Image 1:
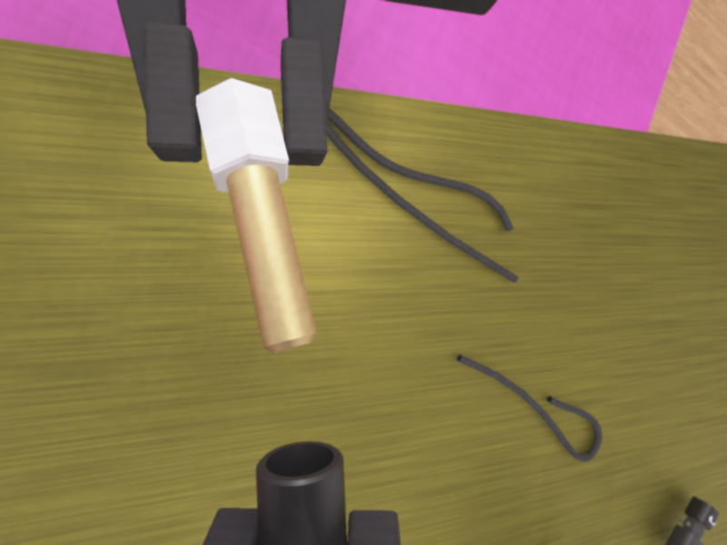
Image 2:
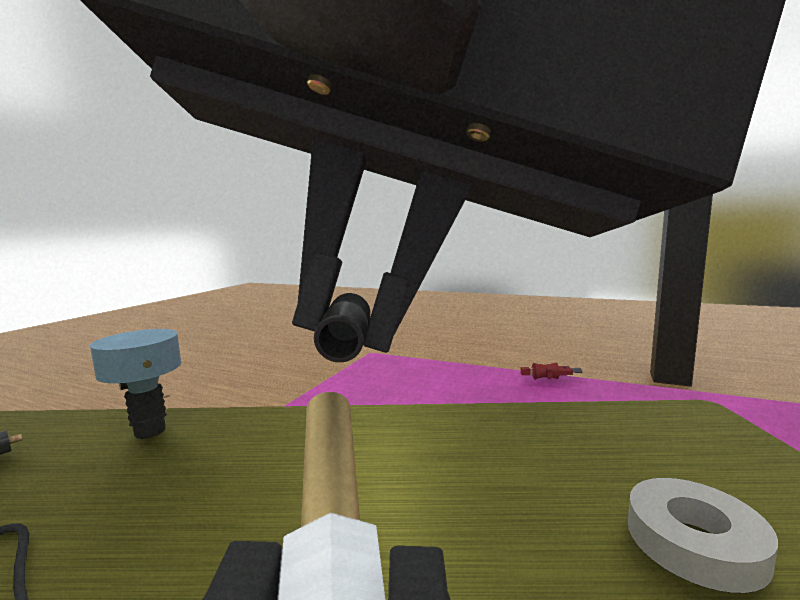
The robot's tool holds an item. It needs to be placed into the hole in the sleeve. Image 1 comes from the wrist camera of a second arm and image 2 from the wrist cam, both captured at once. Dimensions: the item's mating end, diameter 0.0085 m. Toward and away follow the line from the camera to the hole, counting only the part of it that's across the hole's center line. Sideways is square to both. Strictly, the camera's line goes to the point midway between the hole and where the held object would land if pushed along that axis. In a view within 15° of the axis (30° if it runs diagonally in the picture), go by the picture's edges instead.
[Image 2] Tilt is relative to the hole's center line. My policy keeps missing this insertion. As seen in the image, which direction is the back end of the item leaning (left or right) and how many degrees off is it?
Right, 13 degrees
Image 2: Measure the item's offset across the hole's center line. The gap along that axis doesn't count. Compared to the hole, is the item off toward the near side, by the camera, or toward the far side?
Toward the far side, 8.8 mm.
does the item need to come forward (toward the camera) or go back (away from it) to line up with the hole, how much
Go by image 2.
forward, 8.8 mm
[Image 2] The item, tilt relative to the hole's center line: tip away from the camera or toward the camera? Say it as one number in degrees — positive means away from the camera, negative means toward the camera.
-8
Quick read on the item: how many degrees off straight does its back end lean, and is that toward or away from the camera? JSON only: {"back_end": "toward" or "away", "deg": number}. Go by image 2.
{"back_end": "away", "deg": 8}
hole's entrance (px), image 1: (300, 458)
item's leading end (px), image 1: (292, 347)
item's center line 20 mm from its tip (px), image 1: (264, 227)
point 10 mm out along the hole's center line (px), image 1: (297, 382)
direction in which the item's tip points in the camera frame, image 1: [0.26, 0.95, -0.16]
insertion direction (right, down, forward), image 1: [0.04, 1.00, 0.00]
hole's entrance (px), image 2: (338, 339)
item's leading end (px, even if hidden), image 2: (328, 405)
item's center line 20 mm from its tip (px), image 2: (330, 489)
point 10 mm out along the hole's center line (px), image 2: (331, 356)
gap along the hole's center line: 12.9 mm
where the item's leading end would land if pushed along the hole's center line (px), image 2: (337, 377)
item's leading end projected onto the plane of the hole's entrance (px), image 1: (295, 431)
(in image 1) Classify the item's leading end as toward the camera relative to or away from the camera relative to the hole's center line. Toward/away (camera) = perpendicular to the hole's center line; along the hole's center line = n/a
away
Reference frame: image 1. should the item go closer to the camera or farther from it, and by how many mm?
closer to the camera, 9.3 mm
